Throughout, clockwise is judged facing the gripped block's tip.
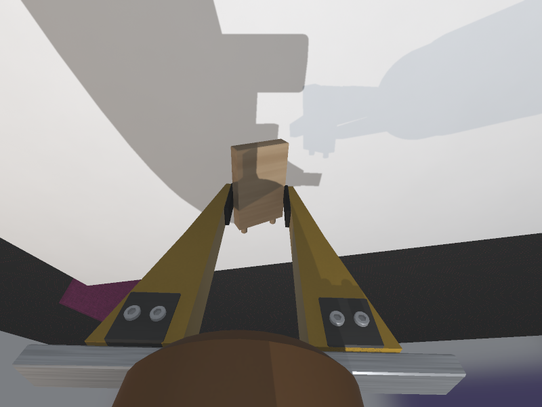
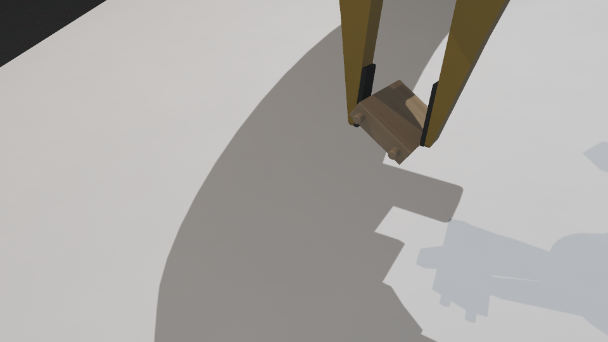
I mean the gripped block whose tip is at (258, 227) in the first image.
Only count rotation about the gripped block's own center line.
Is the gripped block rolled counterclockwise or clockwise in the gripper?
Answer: Clockwise
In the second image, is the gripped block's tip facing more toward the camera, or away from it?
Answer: Toward
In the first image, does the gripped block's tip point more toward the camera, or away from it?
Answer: Away
